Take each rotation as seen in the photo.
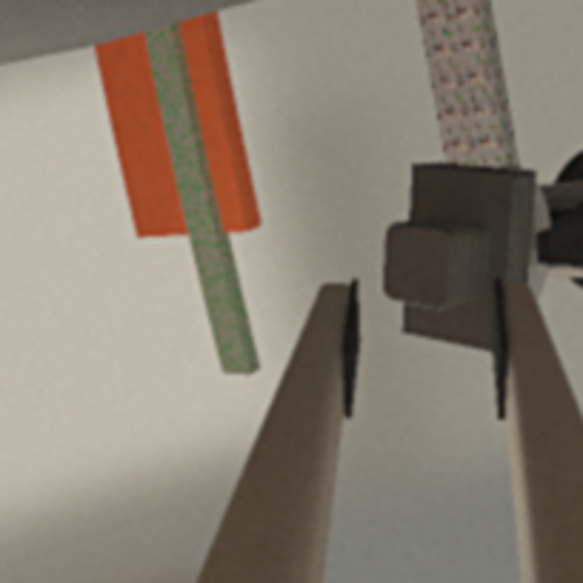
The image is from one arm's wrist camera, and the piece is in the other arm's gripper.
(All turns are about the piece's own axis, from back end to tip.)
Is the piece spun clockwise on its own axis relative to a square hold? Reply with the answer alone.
yes
